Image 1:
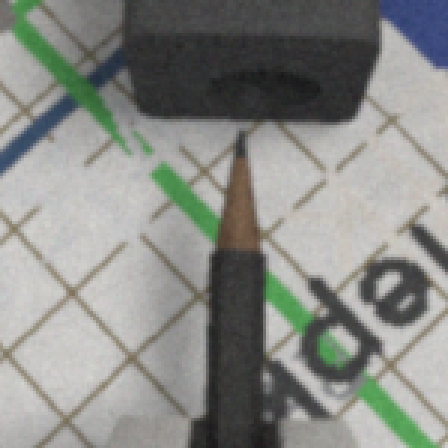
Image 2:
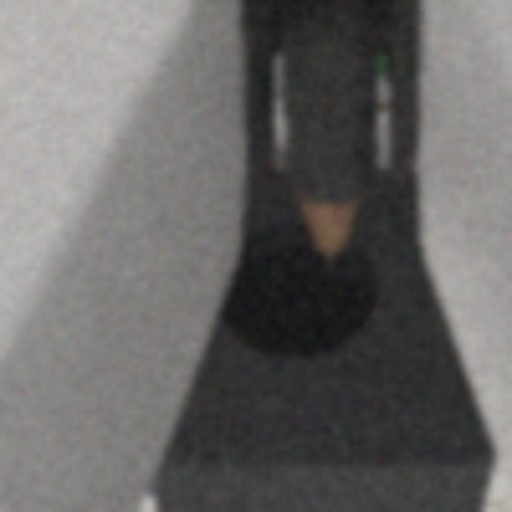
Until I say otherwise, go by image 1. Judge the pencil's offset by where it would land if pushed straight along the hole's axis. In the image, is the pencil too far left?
Yes
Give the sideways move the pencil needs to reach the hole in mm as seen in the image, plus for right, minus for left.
+3.2 mm
